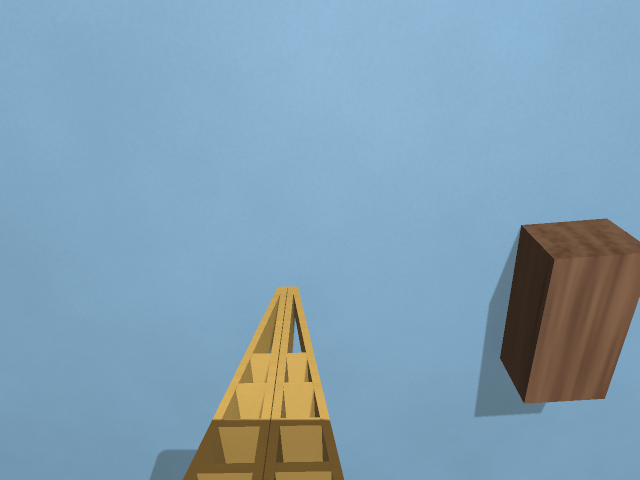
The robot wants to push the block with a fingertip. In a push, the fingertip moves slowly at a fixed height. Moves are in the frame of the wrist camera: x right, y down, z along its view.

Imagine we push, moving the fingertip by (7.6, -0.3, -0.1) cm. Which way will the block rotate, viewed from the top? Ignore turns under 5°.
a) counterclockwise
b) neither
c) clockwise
c

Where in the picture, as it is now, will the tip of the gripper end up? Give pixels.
(562, 287)

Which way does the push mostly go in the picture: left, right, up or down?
right

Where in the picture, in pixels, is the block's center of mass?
(564, 314)

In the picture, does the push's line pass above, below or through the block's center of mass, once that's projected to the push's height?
Above it
